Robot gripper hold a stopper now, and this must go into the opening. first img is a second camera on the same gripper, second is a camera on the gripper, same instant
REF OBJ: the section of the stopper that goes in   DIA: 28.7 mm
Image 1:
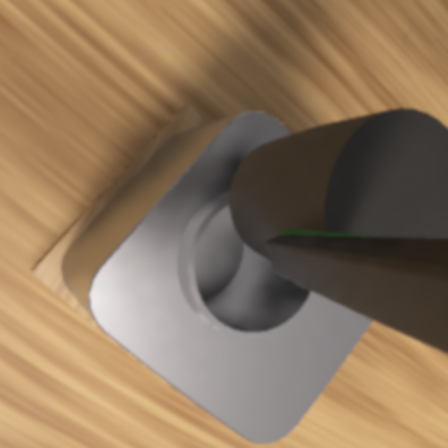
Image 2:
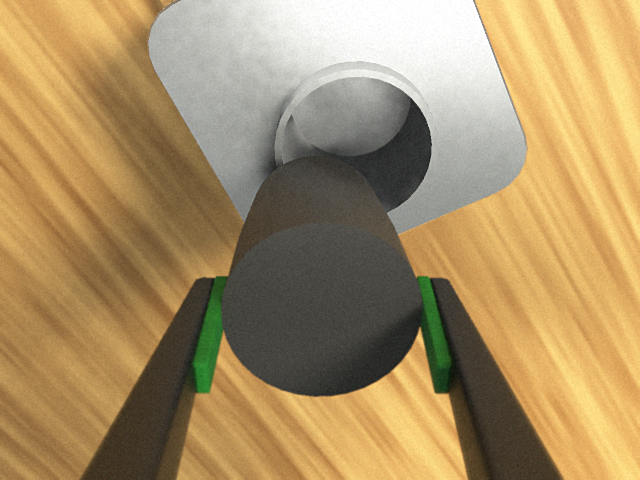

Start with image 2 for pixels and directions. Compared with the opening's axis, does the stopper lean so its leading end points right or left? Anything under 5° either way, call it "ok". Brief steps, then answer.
Leading end at [315, 216]
30 mm back along its center line: [320, 289]
If it were straight, that would be at [313, 294]
The difference has a component of 6.8 px right
At about 6.21 px/mm, that's 6.8 / 6.21 = 1.1 mm
Its rear end leans asin(1.1 / 30) = 2° that way, so its leading end points left
Answer: ok
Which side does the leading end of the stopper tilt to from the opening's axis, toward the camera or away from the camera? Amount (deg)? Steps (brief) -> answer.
If it were straight, the stopper would be seen about 25° from end-on
It's seen about 23° from end-on
Its rear end leans 25 - 23 = 2° toward the camera, so its leading end points away from the camera
Answer: away, 2°
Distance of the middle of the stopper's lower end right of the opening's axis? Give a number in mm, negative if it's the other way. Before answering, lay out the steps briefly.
Leading end at [315, 216], opening at [356, 151]
Gap along the axis ≈ 4.9 mm
Pushed straight in, it lands at [315, 206]
Its miss has a component of 43.1 px left
Scale that way ≈ 4.99 px/mm
Offset = 43.1 / 4.99 = 8.6 mm
Answer: -8.6
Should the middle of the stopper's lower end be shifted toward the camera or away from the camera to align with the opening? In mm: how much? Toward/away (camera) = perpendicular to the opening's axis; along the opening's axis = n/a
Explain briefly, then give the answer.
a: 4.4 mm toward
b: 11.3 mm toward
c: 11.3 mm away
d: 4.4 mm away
Image 2: leading end at [315, 216], opening at [356, 151]
Image 1: leading end at [285, 199], opening at [259, 265]
Let g be the gap along the axis, d the offset away from image 2's camera, and s the offset to the right in image 2
s ≈ -8.6 mm
In image 2 it looks 11.6 mm out along the axis: 0.34 g + 0.94 d + 0.08 s = 11.6
In image 1 it looks 1.9 mm out along the axis: 0.48 g - 0.56 d - 0.68 s = 1.9
Solving: g = 4.9 mm, d = 11.3 mm
Answer: b
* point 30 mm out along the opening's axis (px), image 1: [344, 284]
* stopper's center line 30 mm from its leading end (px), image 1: [376, 207]
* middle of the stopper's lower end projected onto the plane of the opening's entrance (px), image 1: [273, 199]
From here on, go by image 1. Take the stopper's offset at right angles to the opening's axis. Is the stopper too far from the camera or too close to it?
Too far from the camera, by 1.2 mm.
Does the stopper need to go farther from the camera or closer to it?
Closer to the camera, by 1.2 mm.
